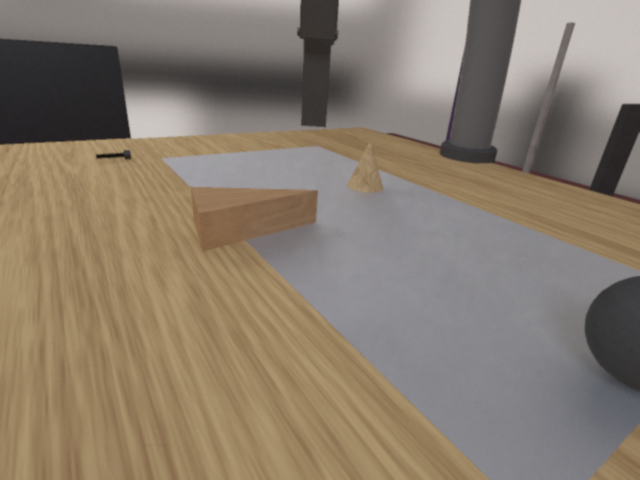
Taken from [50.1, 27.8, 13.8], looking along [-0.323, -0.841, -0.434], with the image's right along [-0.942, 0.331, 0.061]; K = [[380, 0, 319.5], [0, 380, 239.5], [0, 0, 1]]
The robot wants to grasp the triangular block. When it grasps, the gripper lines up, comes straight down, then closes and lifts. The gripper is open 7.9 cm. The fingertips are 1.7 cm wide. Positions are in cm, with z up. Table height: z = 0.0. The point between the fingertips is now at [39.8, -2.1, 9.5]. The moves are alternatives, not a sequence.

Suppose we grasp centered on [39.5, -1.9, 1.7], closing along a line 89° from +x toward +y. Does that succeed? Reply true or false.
true

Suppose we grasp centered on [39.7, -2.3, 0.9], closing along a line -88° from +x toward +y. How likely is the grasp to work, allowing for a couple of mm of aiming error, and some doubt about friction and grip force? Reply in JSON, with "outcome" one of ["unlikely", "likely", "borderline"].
{"outcome": "likely"}
